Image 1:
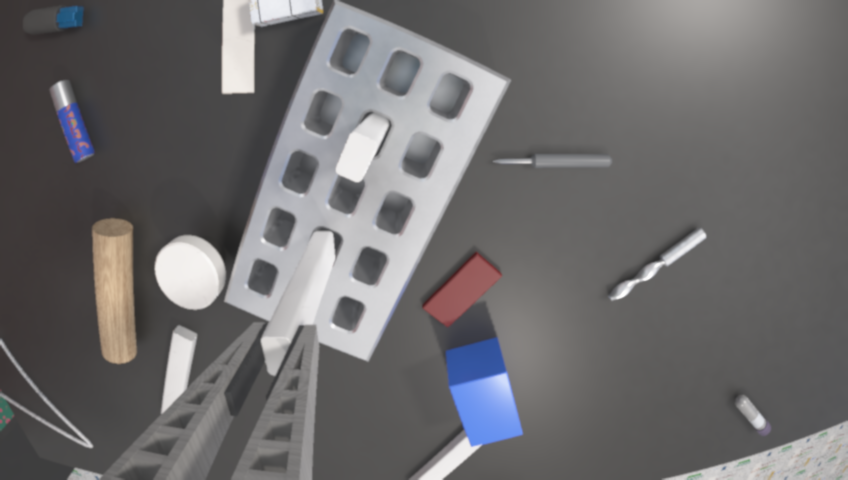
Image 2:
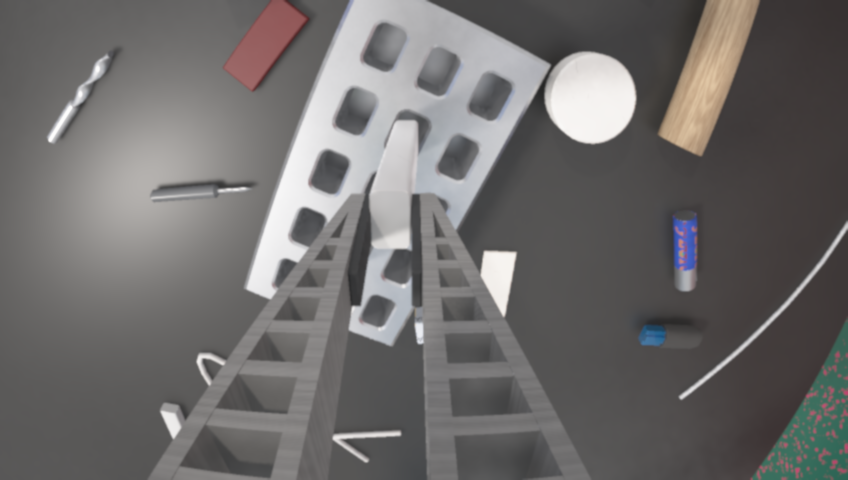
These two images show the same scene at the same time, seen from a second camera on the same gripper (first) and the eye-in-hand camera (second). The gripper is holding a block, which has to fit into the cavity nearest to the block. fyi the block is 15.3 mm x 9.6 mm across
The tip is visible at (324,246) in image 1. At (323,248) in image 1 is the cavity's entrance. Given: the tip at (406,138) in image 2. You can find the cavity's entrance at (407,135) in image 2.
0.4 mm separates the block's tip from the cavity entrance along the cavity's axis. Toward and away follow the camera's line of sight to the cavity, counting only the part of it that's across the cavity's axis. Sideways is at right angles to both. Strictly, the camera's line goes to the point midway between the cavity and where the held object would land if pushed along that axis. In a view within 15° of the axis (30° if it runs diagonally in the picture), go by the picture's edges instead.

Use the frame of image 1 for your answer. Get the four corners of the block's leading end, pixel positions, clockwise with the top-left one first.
(312,231), (332,231), (335,261), (315,261)
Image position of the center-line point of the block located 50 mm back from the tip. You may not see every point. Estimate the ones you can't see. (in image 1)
(301,300)
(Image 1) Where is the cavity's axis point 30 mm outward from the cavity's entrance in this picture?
(309,275)
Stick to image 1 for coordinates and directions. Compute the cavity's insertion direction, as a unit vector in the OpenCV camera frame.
[-0.01, -0.37, 0.93]
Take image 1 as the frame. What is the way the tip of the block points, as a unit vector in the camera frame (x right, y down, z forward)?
[-0.03, -0.39, 0.92]
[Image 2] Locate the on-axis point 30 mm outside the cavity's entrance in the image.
(405,156)
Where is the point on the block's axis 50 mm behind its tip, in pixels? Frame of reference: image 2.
(399,174)
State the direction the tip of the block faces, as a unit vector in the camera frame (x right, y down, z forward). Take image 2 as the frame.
[0.00, -0.44, 0.90]
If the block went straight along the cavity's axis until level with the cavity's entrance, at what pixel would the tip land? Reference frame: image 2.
(406,138)
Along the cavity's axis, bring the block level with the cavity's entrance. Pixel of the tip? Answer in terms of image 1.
(324,246)
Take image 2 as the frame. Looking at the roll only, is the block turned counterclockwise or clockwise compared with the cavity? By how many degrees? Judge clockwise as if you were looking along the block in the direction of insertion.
Counterclockwise, 25.2 degrees
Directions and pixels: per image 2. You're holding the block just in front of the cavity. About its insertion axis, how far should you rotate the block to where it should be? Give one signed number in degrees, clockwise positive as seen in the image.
+25.2°
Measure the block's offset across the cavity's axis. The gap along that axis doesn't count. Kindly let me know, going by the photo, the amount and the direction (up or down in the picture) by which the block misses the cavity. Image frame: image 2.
Down, 1 mm
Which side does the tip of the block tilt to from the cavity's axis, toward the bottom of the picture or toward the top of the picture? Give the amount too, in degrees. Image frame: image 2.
Down, 1.5 degrees
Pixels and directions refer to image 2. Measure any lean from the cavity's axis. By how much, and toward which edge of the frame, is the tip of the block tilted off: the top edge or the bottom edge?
1.5° toward the bottom edge
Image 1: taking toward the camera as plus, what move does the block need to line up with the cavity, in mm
-1 mm
